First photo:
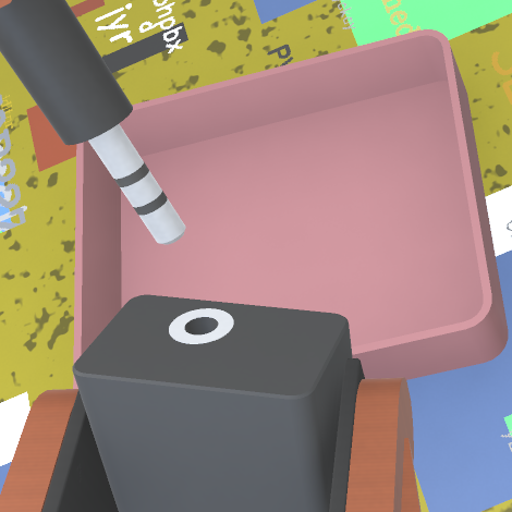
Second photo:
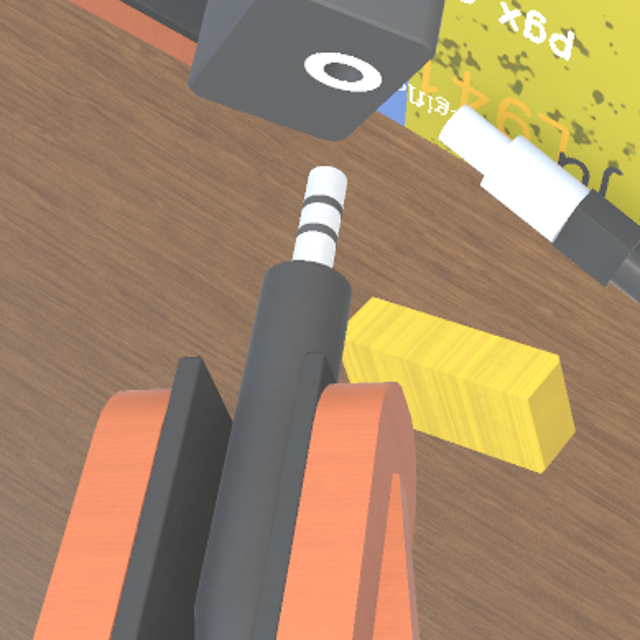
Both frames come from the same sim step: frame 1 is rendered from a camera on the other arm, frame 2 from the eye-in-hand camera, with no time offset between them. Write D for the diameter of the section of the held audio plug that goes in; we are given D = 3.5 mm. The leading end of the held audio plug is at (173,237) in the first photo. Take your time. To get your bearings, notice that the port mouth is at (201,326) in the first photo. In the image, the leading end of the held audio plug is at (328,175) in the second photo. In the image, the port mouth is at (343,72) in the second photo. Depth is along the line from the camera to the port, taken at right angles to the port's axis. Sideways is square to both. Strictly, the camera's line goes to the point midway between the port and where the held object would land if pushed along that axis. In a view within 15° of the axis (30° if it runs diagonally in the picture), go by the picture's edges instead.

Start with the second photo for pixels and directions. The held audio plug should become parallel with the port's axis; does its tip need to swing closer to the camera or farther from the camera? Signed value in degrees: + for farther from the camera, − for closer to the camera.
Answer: -20
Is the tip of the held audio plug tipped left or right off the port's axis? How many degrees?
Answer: 1° left
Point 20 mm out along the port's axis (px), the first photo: (166,166)
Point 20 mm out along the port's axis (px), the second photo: (304,263)
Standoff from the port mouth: 11.3 mm
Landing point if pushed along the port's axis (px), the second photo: (350,69)
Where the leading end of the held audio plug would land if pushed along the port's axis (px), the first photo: (193,323)
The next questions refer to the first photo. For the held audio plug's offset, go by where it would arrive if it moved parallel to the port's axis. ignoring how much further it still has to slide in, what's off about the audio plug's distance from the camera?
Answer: it's too far
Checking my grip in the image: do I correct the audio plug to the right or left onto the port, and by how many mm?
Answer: Right, 0.8 mm
